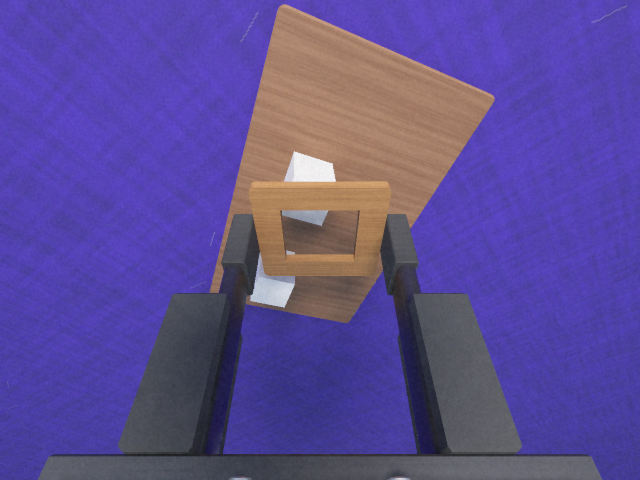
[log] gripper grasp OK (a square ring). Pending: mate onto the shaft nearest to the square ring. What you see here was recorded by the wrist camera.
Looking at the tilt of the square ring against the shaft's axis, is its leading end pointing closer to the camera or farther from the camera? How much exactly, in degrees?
closer, 7.8 deg

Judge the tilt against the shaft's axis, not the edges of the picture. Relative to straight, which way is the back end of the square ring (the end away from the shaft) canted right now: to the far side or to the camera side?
Far side

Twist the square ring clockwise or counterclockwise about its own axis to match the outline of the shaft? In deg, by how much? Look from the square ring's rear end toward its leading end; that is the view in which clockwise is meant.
clockwise, 20.6 deg

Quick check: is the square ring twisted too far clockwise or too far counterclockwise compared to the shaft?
counterclockwise

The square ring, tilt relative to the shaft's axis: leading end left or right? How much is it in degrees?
right, 3.6 deg

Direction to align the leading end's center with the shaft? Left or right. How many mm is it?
left, 4 mm

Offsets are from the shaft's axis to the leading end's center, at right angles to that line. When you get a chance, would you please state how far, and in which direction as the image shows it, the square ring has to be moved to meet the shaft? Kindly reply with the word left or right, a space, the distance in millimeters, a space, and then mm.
left 4 mm

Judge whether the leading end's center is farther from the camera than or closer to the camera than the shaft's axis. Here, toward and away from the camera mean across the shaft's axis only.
farther

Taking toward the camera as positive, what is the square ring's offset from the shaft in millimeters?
-6 mm
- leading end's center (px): (319, 230)
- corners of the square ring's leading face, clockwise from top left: (249, 180), (390, 180), (374, 269), (265, 269)
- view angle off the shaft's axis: 32.4 deg
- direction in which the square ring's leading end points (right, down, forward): [0.00, -0.73, 0.69]
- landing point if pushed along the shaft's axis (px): (318, 214)
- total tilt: 8.6 deg
